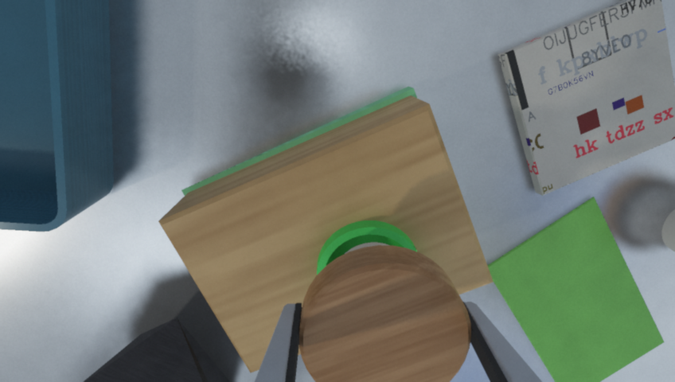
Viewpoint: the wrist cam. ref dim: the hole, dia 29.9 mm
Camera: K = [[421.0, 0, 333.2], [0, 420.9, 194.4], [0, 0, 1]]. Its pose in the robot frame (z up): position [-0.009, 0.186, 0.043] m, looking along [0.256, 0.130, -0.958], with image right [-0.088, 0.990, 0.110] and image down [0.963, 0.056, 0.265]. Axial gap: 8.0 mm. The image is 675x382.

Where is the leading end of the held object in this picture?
(372, 278)

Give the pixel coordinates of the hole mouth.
(369, 276)

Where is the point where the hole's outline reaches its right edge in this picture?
(414, 268)

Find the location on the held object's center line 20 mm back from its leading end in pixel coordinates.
(380, 316)

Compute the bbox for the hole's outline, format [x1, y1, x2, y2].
[324, 234, 415, 315]

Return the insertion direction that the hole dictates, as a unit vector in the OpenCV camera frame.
[-0.01, -0.31, 0.95]

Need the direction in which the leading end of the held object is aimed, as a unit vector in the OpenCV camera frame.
[-0.01, -0.31, 0.95]

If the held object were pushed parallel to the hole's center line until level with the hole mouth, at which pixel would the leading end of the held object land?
(370, 266)

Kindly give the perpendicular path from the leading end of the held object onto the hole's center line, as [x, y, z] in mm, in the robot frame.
[3.8, 0.3, -0.2]

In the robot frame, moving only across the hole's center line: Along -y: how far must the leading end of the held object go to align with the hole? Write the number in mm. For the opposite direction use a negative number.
-0.3

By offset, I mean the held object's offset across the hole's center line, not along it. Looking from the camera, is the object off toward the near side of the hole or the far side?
Near side

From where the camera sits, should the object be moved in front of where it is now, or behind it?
behind

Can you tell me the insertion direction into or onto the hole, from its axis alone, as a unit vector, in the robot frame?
[-0.05, 0.09, -0.99]

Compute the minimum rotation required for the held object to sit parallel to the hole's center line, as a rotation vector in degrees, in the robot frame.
[0, 0, 0]
